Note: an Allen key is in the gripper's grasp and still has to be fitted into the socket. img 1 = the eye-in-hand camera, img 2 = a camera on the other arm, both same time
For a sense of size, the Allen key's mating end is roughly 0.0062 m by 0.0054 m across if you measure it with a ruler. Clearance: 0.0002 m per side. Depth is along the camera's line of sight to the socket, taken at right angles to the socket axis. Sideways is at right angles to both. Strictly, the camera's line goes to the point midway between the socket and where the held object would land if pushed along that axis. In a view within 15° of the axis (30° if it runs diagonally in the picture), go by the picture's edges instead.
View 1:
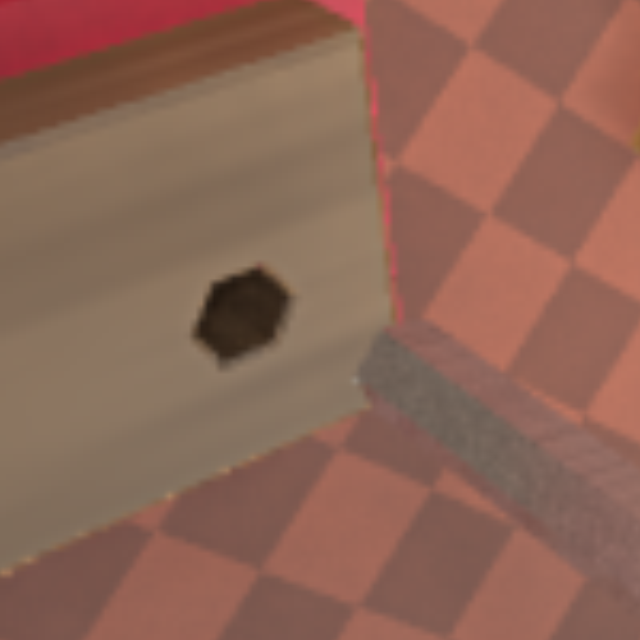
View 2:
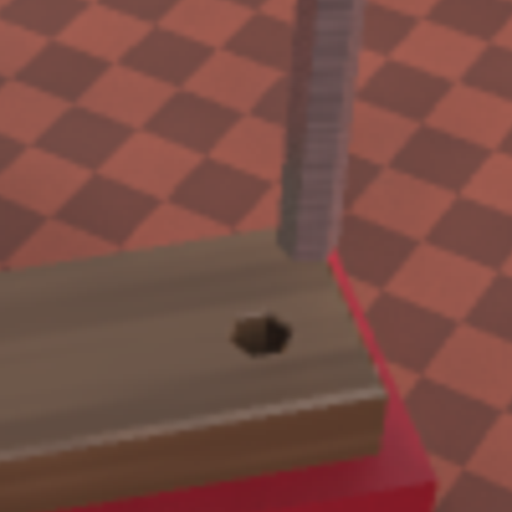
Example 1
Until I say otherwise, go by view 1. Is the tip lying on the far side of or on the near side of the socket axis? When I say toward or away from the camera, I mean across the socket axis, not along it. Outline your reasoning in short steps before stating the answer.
View 1: tip at (397, 361), socket at (245, 316)
View 2: tip at (307, 245), socket at (260, 333)
Let g be the gap along the axis, d the offset away from view 1's camera, and s the offset downward in view 1
s ≈ -3.3 mm
In view 1 it looks 8.8 mm out along the axis: 0.59 g + 0.81 d + 0.02 s = 8.8
In view 2 it looks 9.1 mm out along the axis: 0.71 g - 0.41 d - 0.57 s = 9.1
Solving: g = 11.6 mm, d = 2.5 mm
=> Far side
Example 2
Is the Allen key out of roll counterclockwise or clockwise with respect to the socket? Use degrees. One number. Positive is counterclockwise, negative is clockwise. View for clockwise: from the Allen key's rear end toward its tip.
-11
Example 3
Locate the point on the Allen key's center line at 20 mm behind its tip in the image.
(581, 500)
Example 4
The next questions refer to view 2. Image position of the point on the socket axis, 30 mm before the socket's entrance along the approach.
(277, 104)
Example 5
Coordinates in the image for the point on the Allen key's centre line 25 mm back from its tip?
(326, 40)
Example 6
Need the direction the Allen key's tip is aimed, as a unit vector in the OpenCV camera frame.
[0.03, 0.66, 0.75]
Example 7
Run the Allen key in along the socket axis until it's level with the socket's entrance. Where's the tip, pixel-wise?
(299, 328)
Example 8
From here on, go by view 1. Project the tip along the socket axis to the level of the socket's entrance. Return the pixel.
(306, 293)
